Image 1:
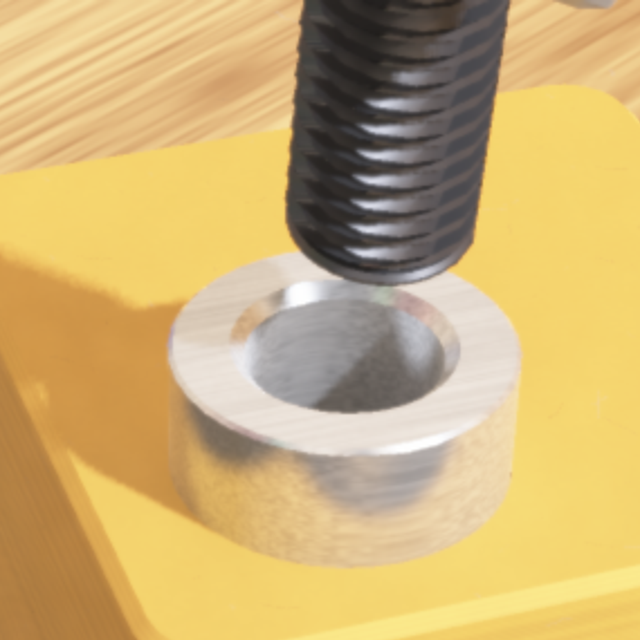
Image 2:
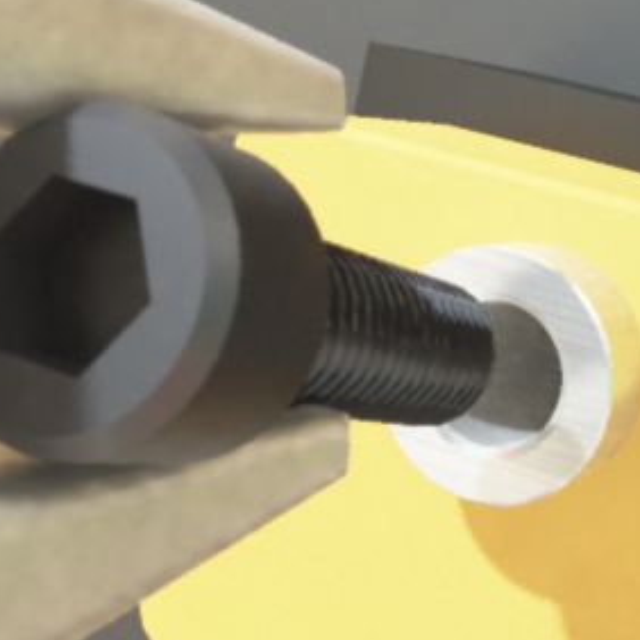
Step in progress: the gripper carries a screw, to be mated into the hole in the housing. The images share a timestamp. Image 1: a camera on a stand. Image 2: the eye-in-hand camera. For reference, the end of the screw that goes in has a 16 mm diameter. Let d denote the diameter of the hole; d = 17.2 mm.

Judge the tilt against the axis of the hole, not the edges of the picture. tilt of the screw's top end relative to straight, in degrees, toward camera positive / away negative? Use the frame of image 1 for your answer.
+11°
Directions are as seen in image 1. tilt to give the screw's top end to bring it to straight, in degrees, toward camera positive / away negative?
-11°
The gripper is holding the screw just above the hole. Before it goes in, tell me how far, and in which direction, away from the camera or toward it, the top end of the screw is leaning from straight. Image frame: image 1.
11 degrees, toward the camera
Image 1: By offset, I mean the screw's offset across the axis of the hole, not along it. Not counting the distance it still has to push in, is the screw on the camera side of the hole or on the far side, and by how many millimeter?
On the camera side, 3.2 mm.
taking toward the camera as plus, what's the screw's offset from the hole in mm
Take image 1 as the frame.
+3.2 mm
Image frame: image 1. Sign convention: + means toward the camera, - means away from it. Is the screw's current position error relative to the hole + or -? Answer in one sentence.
The error is +.
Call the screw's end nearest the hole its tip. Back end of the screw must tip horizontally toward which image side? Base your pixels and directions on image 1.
Left
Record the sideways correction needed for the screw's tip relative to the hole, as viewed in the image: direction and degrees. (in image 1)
Right, 3°
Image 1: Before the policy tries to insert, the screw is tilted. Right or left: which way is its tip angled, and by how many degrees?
Left, 3 degrees
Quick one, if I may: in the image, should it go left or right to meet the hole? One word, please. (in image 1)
left
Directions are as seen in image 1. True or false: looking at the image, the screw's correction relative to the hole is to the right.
False
